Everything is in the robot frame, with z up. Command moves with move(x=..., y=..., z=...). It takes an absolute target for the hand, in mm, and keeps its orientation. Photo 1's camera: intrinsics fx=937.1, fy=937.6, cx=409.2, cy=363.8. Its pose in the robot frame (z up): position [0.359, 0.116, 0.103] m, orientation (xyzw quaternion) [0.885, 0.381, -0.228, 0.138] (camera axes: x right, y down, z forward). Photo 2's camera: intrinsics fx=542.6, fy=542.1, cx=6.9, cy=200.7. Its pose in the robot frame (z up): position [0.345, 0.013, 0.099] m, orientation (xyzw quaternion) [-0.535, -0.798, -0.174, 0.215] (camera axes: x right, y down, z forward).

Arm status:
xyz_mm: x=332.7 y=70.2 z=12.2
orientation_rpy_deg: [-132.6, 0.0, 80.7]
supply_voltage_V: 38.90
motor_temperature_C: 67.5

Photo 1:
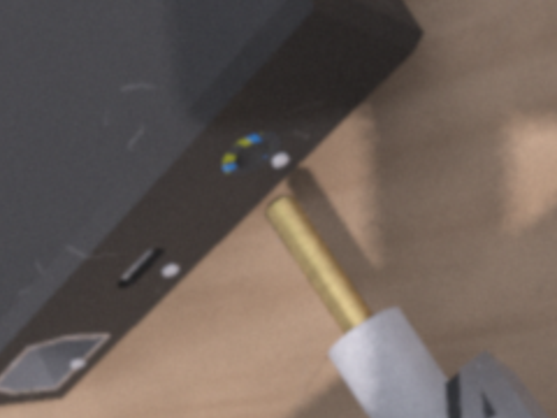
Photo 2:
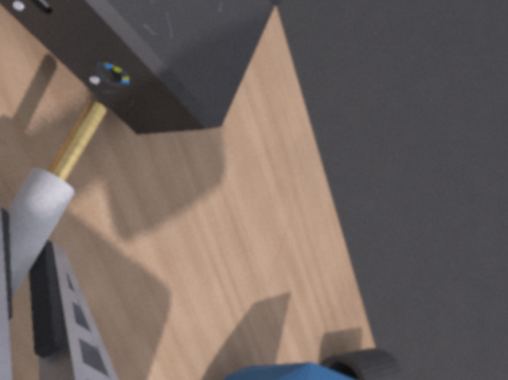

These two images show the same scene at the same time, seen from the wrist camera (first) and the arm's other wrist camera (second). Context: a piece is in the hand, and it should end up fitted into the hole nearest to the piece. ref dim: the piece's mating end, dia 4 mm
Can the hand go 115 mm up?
move(x=332.7, y=70.2, z=127.2)

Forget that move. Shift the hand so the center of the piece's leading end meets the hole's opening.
move(x=325.6, y=71.3, z=11.5)

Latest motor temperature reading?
67.5 C
